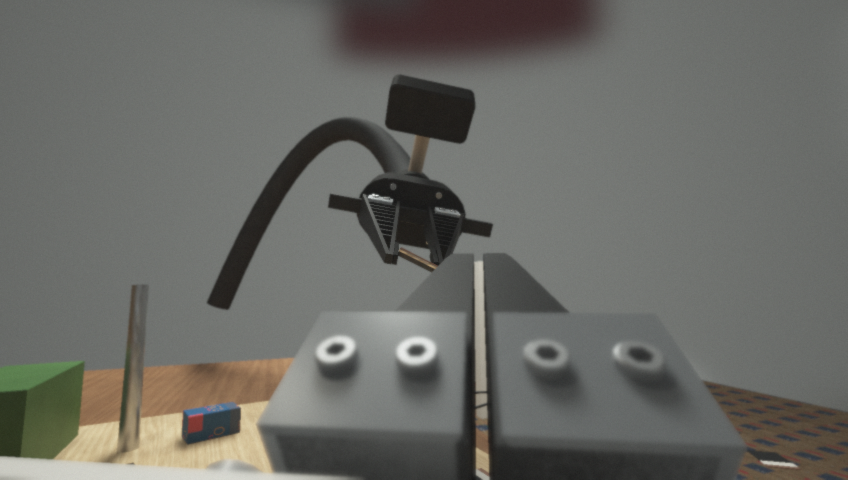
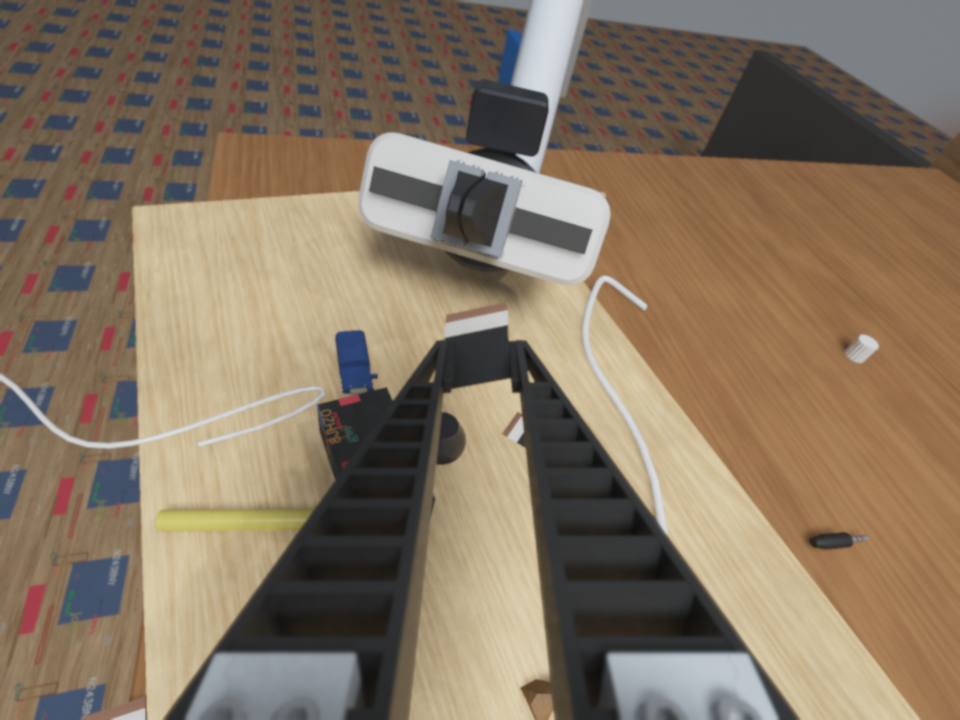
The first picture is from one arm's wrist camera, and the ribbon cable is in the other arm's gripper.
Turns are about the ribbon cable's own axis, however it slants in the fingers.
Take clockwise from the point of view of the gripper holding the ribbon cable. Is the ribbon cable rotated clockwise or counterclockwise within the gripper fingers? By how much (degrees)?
17° counterclockwise
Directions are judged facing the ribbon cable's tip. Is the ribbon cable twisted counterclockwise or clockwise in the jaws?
Clockwise
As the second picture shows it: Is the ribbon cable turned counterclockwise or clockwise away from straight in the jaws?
Counterclockwise
